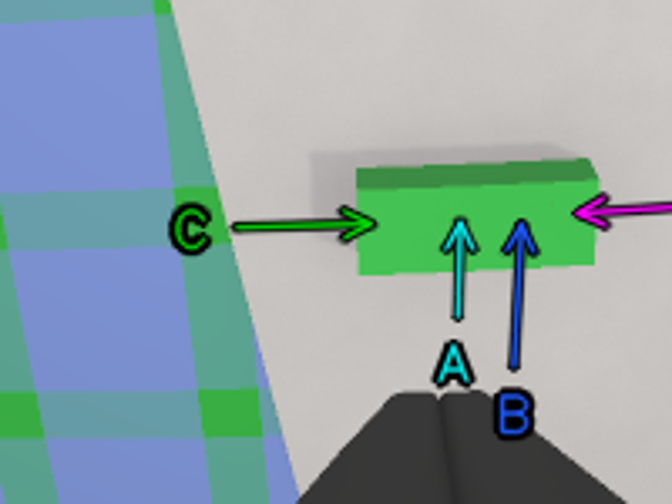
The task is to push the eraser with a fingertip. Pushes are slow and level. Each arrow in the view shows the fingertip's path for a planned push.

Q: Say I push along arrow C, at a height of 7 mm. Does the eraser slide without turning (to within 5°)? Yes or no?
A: Yes

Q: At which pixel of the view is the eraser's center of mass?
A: (475, 217)
